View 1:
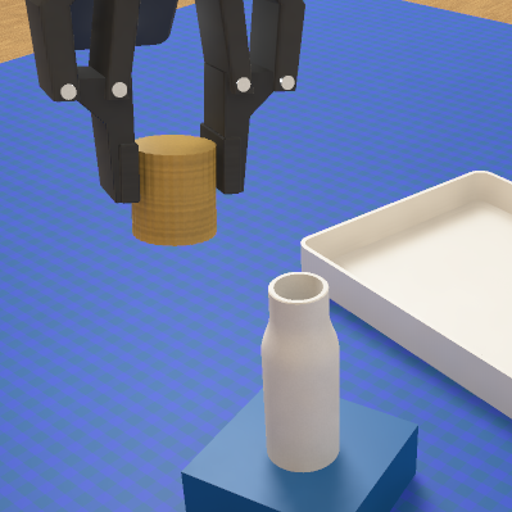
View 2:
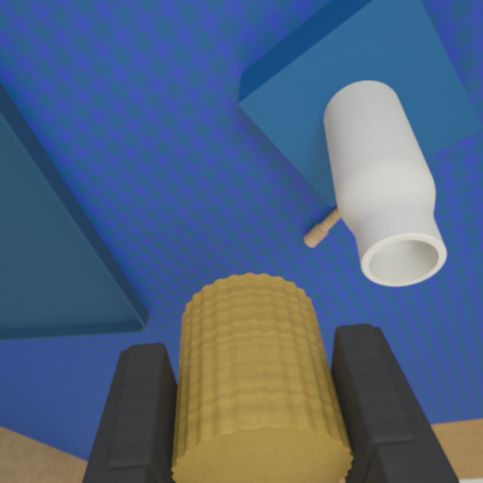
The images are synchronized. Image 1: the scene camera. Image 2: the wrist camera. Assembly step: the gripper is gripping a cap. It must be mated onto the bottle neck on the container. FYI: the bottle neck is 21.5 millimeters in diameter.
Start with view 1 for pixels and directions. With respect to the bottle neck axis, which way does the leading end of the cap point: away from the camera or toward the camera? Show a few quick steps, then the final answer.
If it were straight, the cap would be seen about 62° from end-on
It's seen about 71° from end-on
Its back end leans 71 - 62 = 9° away from the camera, so its leading end points toward the camera
Answer: Toward

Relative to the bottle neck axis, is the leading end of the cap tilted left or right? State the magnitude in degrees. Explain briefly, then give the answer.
Leading end at (174, 232)
20 mm back along its center line: (173, 174)
If it were straight, that would be at (168, 177)
The difference has a component of 4.4 px right
At about 3.1 px/mm, that's 4.4 / 3.1 = 1.4 mm
Its back end leans asin(1.4 / 20) = 4° that way, so its leading end points left
Answer: Left, 4°

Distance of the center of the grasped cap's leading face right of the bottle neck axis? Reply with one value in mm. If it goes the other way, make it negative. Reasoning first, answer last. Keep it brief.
Leading end at (174, 232), bottle neck at (298, 286)
Gap along the axis ≈ 25.7 mm
Pushed straight on, it lands at (181, 297)
Its miss has a component of 117.3 px left
Scale that way ≈ 2.86 px/mm
Offset = 117.3 / 2.86 = 41.0 mm
Answer: -41.0

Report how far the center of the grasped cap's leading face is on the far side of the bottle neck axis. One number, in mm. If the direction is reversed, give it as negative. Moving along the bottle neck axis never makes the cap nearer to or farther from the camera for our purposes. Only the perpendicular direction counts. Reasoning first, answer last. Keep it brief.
View 1: leading end at (174, 232), bottle neck at (298, 286)
View 2: leading end at (248, 321), bottle neck at (403, 262)
Let g be the gap along the axis, d the offset away from view 1's camera, and s the offset to the right in view 1
s ≈ -41.0 mm
In view 1 it looks 19.5 mm out along the axis: 0.85 g + 0.53 d + 0.04 s = 19.5
In view 2 it looks 4.8 mm out along the axis: 0.79 g - 0.47 d + 0.39 s = 4.8
Solving: g = 25.6 mm, d = -1.2 mm
Answer: -1.2
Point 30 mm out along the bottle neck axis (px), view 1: (296, 211)
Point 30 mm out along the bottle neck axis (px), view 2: (433, 369)
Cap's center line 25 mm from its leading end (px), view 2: (259, 441)
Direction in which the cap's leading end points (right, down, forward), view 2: [-0.05, -0.61, 0.79]
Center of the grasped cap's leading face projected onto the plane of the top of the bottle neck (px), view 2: (252, 233)

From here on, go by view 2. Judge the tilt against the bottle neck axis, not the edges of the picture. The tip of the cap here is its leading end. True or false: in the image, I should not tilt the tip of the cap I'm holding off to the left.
True

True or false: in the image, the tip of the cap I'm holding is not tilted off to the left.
False
